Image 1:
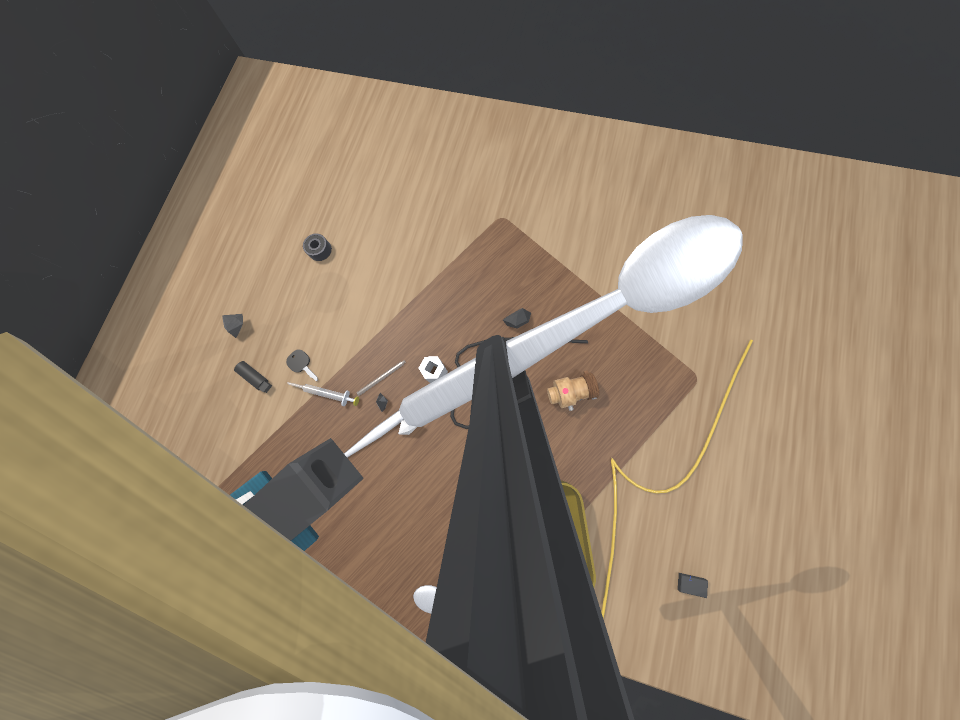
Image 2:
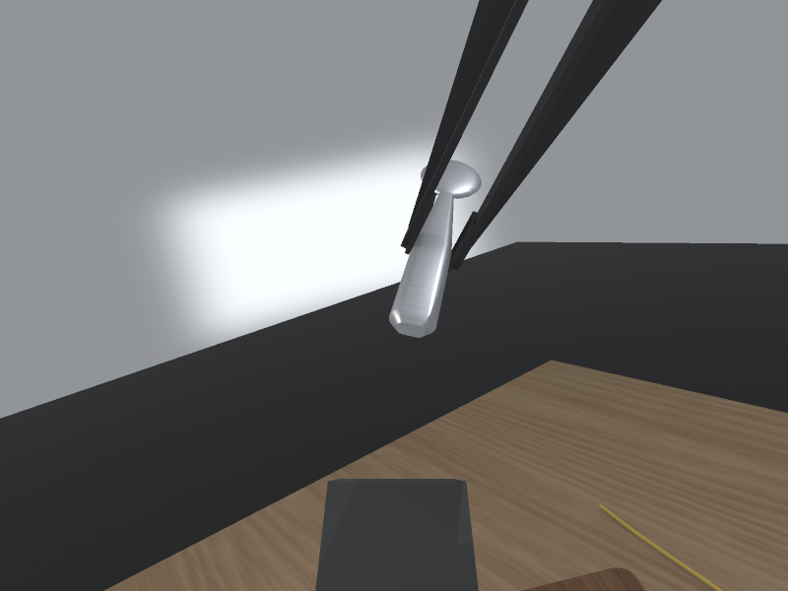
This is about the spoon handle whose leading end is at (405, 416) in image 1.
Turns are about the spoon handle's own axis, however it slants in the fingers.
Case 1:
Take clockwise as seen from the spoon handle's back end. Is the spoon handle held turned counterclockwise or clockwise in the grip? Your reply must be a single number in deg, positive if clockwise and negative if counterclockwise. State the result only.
14
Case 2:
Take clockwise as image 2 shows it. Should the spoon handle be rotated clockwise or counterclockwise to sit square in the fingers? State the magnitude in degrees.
Clockwise, 14 degrees
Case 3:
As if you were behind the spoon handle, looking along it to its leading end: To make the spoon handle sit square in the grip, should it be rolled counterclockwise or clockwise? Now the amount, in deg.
Counterclockwise, 14 degrees
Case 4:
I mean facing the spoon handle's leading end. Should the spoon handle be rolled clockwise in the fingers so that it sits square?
Yes
